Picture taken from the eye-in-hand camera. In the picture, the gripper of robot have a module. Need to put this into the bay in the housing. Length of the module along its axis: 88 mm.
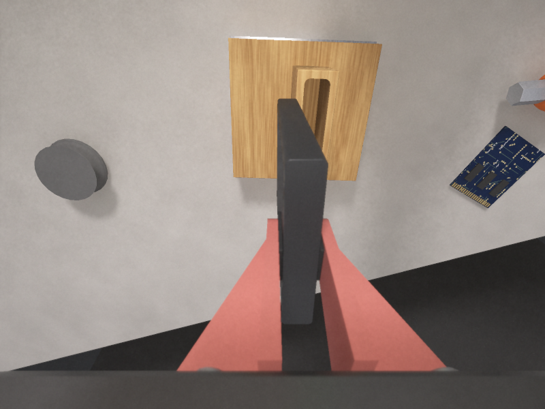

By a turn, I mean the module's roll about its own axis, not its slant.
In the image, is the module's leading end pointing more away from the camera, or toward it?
Away
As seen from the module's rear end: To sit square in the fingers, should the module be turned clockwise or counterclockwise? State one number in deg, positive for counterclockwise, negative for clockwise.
0
